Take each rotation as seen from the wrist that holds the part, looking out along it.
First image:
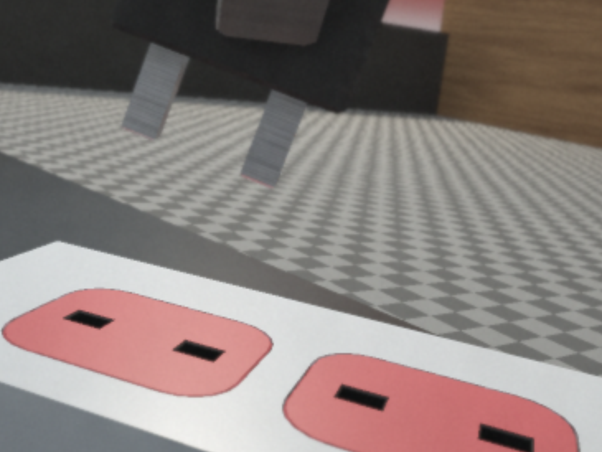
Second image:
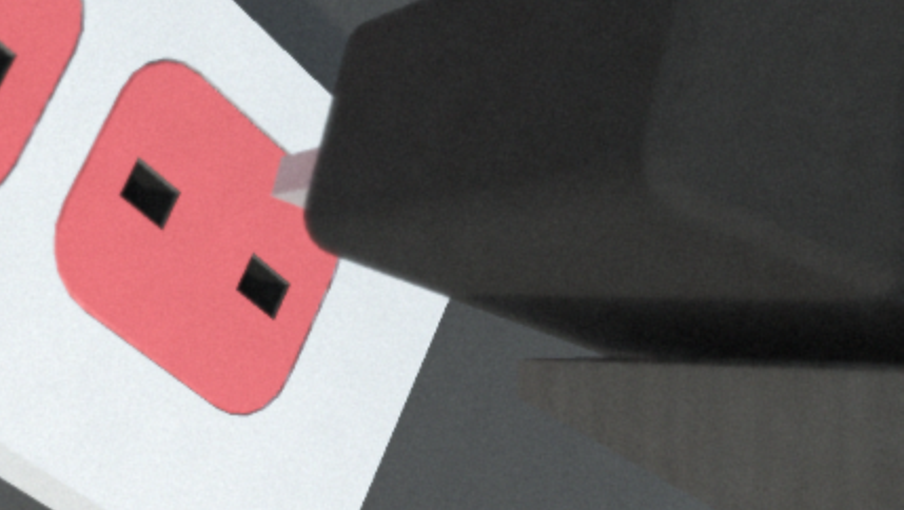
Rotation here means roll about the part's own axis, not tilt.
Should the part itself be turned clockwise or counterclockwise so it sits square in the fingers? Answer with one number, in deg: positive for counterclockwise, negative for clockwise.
17
